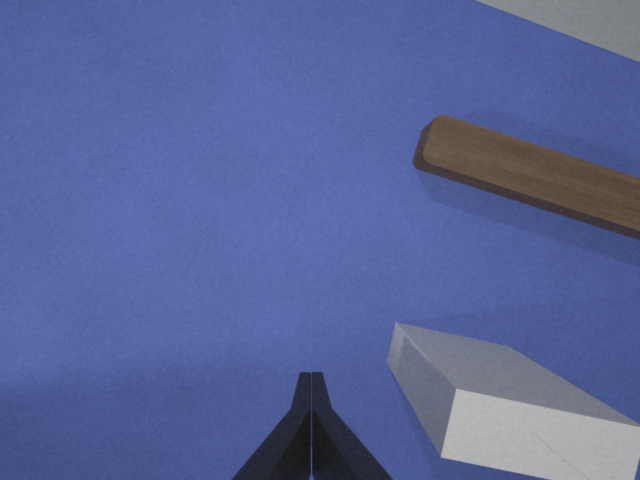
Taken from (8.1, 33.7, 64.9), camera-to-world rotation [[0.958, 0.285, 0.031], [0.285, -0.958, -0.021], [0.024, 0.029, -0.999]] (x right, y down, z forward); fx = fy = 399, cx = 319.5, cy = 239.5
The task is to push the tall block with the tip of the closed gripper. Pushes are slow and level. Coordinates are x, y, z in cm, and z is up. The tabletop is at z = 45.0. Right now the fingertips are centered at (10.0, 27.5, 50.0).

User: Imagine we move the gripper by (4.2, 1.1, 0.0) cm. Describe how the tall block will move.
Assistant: It slides along with almost no turn.

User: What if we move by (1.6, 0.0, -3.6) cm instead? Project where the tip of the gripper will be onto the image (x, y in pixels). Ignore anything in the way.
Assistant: (343, 376)

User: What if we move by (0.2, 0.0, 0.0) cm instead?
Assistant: (316, 401)

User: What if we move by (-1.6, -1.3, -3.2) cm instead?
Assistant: (269, 389)

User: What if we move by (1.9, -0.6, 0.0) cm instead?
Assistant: (353, 429)
